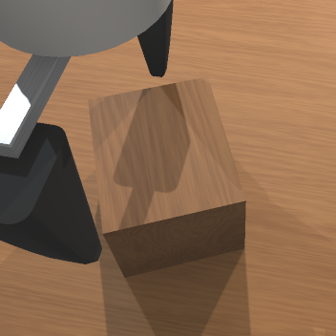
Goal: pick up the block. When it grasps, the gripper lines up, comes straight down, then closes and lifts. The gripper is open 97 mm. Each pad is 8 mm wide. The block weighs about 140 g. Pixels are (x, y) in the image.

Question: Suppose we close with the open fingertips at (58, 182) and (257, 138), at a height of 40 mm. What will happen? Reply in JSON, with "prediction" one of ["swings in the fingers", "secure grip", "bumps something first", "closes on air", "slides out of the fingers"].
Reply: {"prediction": "secure grip"}
